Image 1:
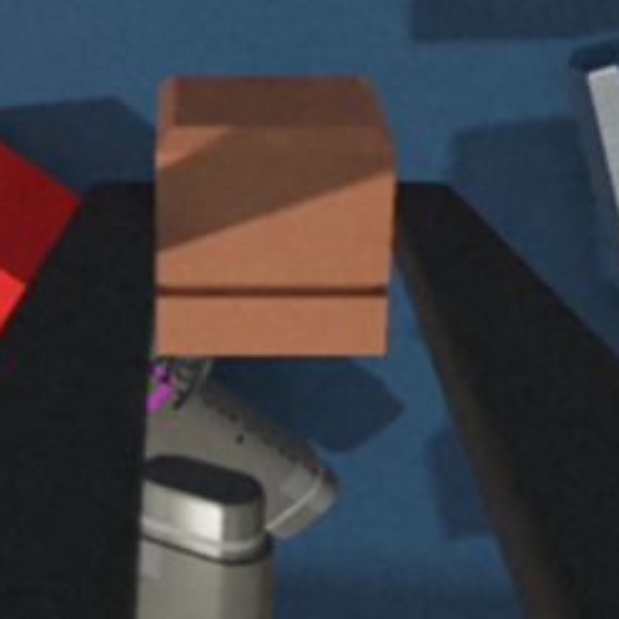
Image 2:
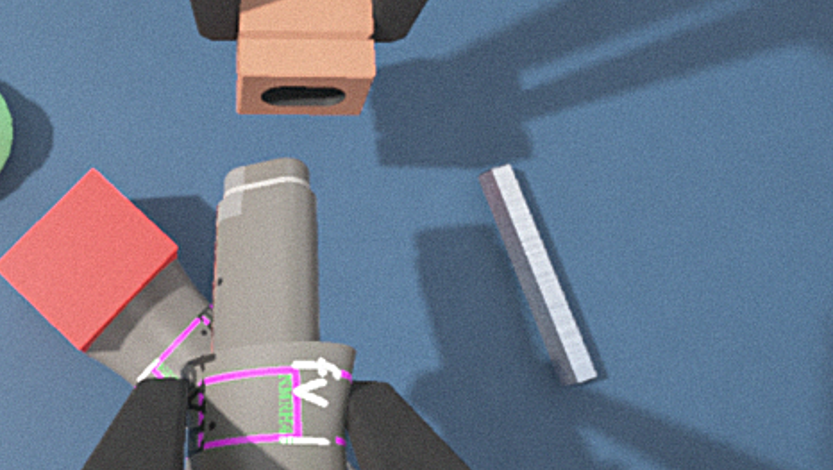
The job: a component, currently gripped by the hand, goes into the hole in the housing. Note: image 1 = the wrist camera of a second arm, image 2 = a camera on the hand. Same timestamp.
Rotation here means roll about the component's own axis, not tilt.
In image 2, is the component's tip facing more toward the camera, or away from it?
Away

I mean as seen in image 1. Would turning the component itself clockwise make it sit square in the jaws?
No
